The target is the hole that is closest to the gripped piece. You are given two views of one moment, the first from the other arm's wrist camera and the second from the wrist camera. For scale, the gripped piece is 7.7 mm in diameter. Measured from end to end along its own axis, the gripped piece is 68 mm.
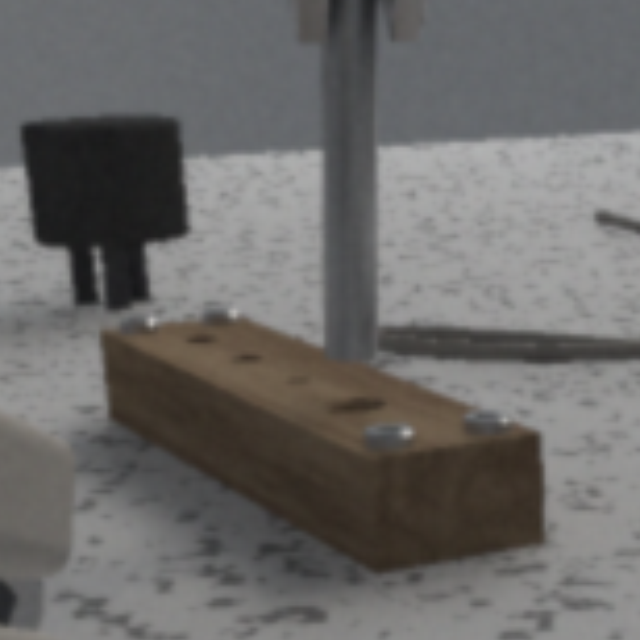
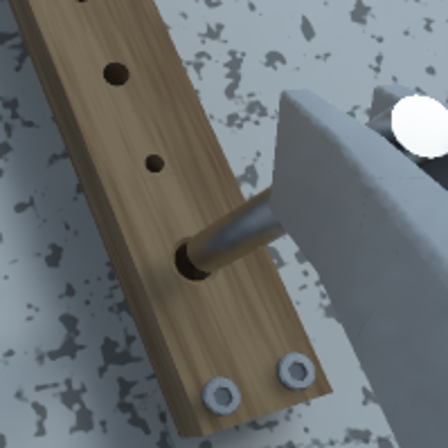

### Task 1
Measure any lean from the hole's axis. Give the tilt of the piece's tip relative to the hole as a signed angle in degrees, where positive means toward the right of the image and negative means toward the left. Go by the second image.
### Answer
-4°
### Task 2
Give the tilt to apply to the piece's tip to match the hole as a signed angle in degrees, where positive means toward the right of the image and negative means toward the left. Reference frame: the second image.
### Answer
+4°
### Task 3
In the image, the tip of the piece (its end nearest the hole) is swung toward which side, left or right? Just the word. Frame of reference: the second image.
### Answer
left
